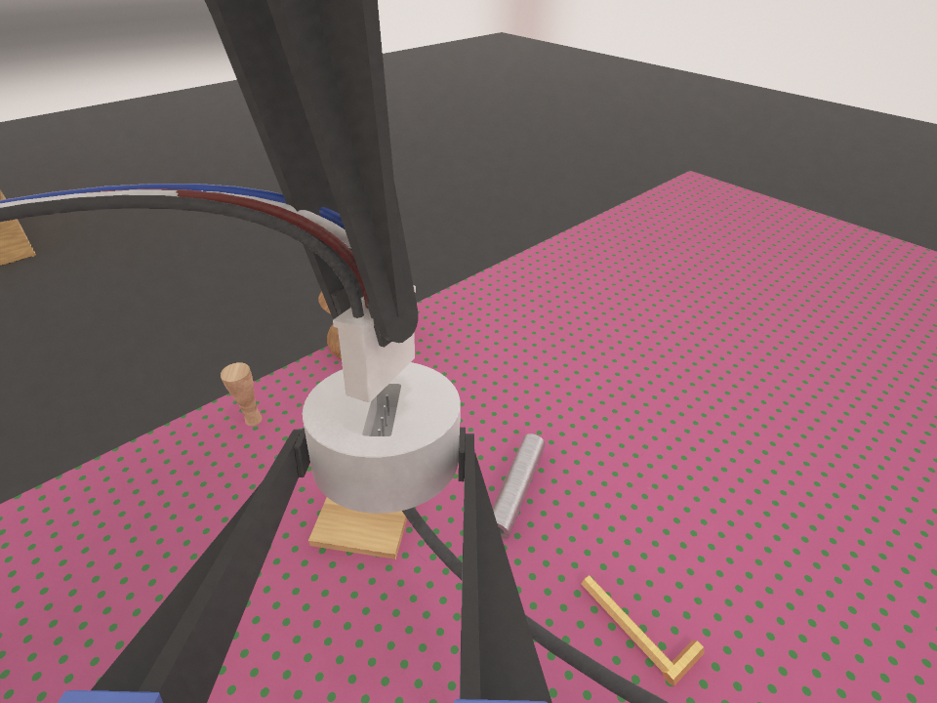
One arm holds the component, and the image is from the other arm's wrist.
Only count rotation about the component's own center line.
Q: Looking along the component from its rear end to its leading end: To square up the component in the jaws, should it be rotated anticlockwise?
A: No
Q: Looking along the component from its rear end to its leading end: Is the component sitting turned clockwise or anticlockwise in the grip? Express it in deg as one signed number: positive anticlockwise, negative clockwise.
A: 12
